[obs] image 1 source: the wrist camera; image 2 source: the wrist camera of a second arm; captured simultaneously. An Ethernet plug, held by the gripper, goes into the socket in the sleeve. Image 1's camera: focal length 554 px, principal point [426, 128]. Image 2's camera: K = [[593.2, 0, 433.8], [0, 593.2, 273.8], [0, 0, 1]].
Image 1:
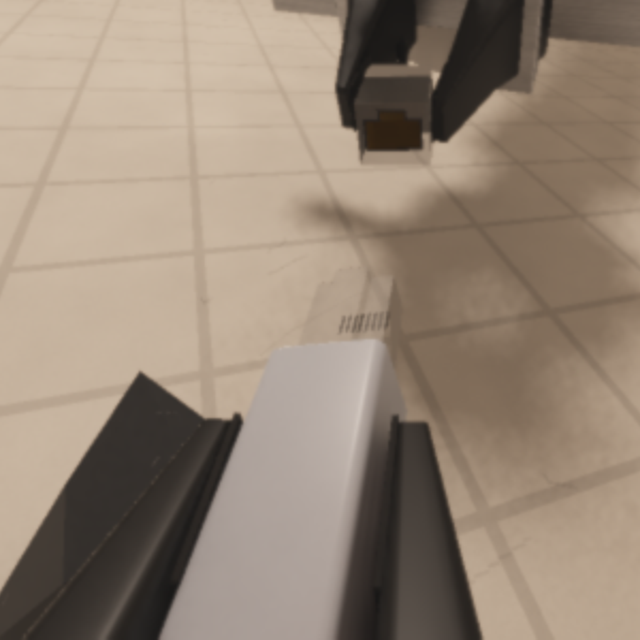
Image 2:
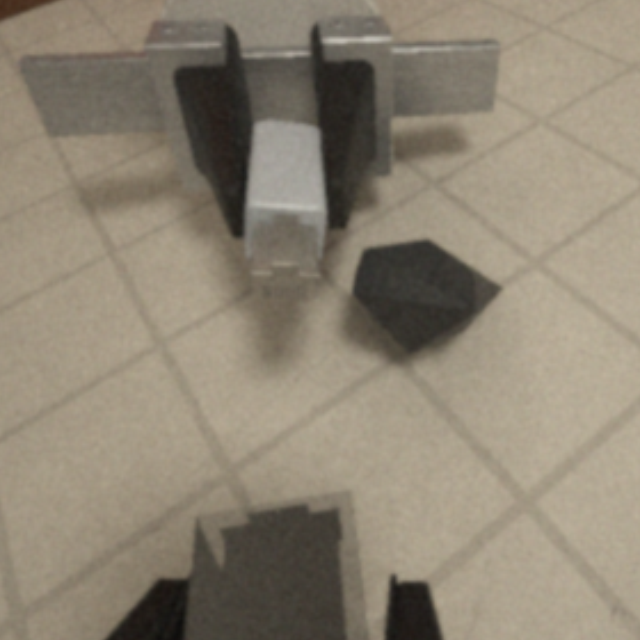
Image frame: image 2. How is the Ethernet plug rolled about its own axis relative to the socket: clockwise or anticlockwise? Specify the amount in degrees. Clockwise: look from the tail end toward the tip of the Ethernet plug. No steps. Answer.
9 degrees anticlockwise

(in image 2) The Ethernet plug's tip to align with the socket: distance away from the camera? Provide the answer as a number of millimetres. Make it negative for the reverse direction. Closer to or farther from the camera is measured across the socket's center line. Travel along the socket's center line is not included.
-3

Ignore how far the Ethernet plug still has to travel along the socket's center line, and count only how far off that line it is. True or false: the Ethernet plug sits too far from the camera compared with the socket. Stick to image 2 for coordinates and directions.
True
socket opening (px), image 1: [393, 135]
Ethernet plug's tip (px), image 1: [361, 294]
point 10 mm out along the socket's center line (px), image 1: [388, 157]
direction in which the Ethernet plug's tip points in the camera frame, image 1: [0.07, -0.45, 0.89]
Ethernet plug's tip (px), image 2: [285, 288]
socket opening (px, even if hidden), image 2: [284, 535]
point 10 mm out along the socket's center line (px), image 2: [282, 458]
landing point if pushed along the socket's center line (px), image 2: [294, 546]
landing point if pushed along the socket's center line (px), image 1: [391, 148]

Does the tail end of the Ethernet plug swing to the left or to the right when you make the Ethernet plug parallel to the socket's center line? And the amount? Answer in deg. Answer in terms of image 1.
2 degrees right

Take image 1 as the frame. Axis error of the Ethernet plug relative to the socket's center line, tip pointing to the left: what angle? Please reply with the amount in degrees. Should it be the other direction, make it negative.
-2
